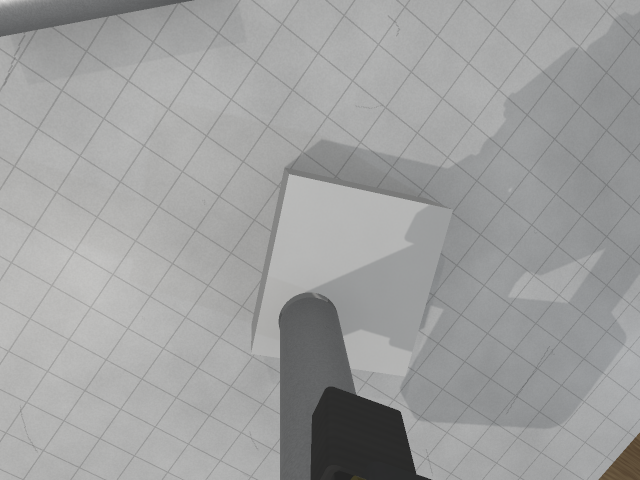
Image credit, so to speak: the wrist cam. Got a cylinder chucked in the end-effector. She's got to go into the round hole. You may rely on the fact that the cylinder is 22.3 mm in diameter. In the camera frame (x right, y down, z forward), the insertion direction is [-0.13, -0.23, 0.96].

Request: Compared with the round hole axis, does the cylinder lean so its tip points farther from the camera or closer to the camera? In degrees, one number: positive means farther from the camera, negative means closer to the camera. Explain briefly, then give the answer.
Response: Tip at (309, 323)
30 mm back along its center line: (315, 372)
If it were straight, that would be at (320, 362)
The difference has a component of 8.6 px farther from the camera
At about 2.84 px/mm, that's 8.6 / 2.84 = 3.0 mm
Its tail end leans asin(3.0 / 30) = 6° that way, so its tip points closer to the camera
Answer: -6

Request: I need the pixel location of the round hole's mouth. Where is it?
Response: (308, 320)

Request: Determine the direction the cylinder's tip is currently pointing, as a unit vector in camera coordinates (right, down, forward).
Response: [-0.08, -0.34, 0.94]

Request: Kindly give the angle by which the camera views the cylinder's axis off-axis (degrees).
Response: 30°

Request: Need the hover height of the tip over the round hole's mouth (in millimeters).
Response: 2.7 mm

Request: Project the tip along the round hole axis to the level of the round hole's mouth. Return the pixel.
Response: (308, 321)
